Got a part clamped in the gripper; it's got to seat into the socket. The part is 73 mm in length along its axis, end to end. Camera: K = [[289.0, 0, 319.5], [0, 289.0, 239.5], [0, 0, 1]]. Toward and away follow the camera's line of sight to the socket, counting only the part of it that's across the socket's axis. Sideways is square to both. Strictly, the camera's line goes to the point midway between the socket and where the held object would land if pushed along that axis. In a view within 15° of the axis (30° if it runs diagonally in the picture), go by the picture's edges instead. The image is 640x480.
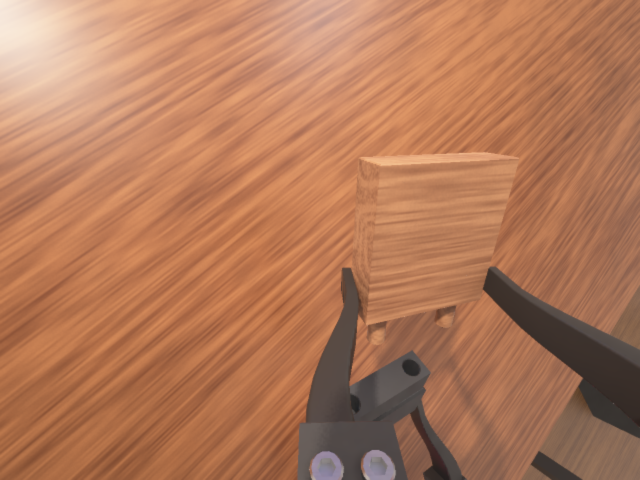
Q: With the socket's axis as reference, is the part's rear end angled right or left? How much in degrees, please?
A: Left, 8°
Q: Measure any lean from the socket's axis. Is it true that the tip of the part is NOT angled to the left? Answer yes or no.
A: yes
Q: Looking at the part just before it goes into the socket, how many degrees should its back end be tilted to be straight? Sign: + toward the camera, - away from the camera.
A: +14°
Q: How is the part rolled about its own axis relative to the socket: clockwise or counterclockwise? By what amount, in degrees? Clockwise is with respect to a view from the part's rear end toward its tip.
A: Clockwise, 10°
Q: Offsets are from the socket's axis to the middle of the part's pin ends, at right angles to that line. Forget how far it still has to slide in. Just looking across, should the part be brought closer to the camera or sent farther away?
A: closer
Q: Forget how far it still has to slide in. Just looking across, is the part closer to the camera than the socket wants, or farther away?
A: farther away
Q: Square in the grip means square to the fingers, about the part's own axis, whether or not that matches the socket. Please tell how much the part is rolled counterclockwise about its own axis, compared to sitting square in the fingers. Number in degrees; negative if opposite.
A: 16
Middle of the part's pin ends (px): [410, 331]
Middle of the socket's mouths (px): [382, 384]
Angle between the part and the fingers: 90°
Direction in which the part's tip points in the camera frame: [-0.01, 0.91, 0.40]
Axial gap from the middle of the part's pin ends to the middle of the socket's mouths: 22.0 mm
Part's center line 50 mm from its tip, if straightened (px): [443, 244]
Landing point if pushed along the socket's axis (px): [400, 356]
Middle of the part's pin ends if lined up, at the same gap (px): [390, 360]
